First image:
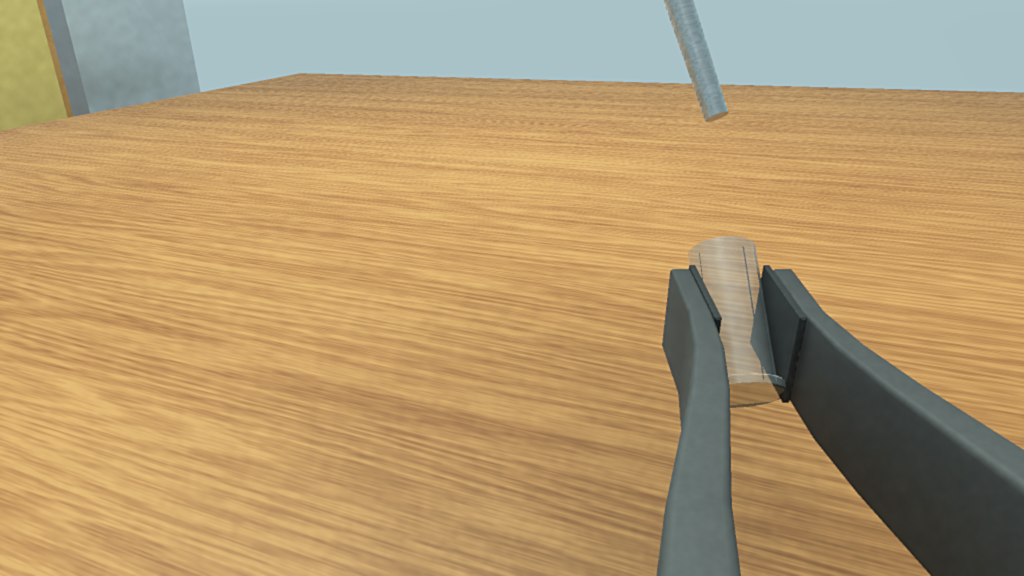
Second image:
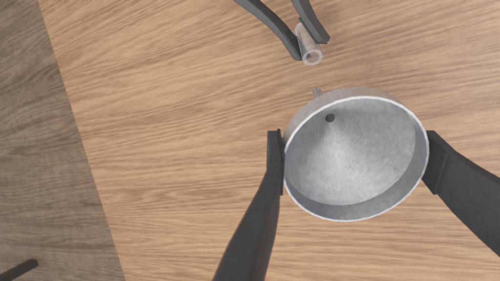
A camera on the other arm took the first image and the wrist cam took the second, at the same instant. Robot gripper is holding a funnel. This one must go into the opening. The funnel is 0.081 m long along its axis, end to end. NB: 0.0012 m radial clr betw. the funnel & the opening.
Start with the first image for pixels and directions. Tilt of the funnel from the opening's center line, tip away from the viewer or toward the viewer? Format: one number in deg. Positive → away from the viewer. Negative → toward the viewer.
+22
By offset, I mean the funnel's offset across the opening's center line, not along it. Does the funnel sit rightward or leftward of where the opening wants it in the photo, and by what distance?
Rightward, 2.9 mm
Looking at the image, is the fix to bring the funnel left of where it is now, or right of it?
The fix is to bring it left.
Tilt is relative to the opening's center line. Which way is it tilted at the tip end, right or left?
right
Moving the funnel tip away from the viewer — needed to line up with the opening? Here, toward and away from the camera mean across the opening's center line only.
Yes
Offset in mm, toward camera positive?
2.0 mm
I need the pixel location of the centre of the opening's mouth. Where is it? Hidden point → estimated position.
[721, 251]
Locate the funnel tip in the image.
[716, 116]
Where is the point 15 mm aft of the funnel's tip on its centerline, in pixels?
[695, 52]
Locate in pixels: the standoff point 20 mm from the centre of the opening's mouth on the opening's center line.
[709, 166]
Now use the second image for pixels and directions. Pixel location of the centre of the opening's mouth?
[312, 57]
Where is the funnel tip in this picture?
[316, 91]
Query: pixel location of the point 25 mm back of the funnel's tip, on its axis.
[324, 107]
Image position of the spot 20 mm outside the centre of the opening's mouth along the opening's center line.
[318, 78]
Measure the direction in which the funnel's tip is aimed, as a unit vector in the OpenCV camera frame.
[-0.01, -0.46, 0.89]
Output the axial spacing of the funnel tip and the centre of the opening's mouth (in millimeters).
30.8
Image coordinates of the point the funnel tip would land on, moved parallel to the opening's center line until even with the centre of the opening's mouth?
[307, 57]
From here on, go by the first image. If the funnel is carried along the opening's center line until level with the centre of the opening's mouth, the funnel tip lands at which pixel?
[736, 245]
